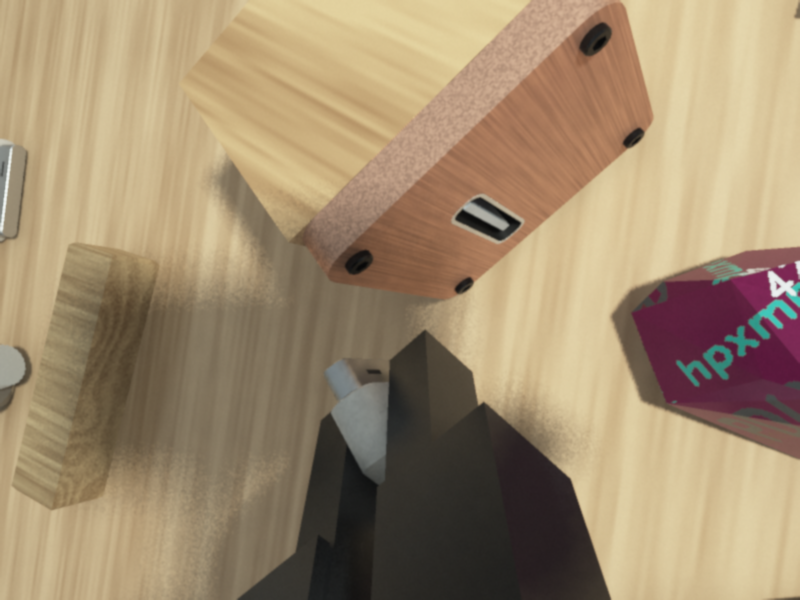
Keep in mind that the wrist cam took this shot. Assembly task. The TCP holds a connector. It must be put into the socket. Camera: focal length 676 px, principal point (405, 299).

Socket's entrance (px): (491, 221)
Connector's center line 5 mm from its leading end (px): (386, 389)
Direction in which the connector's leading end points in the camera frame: [-0.50, -0.79, 0.35]
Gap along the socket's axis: 8.6 mm
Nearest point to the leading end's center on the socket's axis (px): (519, 255)
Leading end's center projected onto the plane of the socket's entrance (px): (349, 331)
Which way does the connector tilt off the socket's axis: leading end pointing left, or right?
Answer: Right
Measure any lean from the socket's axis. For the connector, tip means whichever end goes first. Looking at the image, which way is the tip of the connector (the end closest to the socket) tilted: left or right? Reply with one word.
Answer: right
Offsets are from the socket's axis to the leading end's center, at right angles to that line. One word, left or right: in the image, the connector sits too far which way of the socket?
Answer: left
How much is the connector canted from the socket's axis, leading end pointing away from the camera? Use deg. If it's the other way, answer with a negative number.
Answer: 3
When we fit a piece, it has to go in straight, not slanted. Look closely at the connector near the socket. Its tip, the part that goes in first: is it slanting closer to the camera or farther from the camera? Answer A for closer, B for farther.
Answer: B
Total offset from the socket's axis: 34.6 mm
